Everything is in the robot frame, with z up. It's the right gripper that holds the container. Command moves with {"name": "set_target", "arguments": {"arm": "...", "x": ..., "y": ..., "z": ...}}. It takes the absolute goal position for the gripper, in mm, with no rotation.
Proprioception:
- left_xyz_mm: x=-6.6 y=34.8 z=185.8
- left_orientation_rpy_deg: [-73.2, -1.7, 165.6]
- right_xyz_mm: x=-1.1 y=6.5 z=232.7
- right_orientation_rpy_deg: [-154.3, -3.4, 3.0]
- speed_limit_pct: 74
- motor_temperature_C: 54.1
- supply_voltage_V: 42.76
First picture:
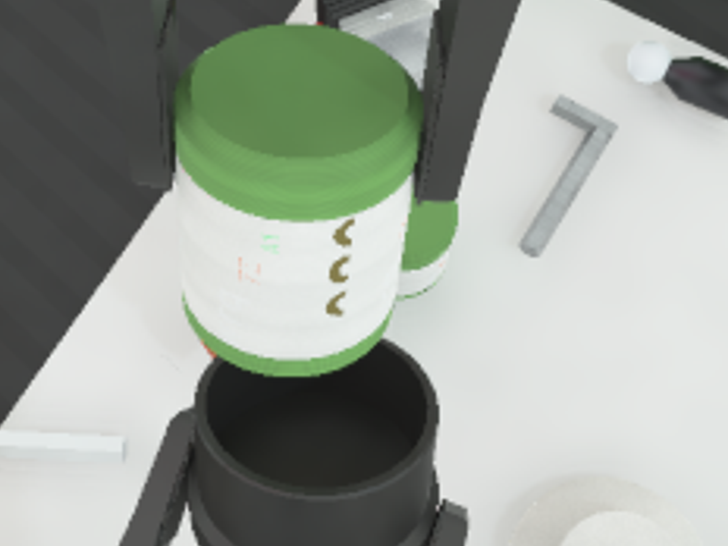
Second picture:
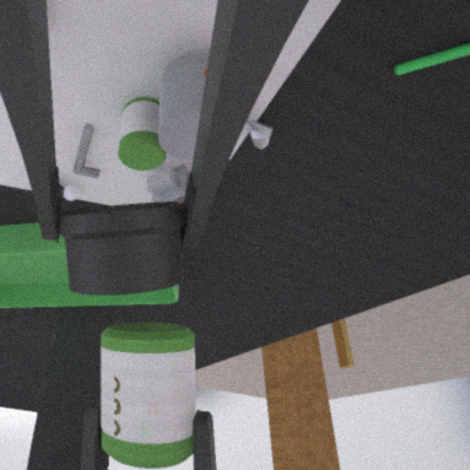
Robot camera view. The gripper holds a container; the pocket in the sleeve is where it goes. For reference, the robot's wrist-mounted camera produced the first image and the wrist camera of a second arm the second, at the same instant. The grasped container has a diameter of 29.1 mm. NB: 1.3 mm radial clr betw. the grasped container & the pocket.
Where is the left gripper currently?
x=-6.6 y=34.8 z=185.8

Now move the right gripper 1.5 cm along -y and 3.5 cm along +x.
{"name": "set_target", "arguments": {"arm": "right", "x": 33.9, "y": -8.5, "z": 232.7}}
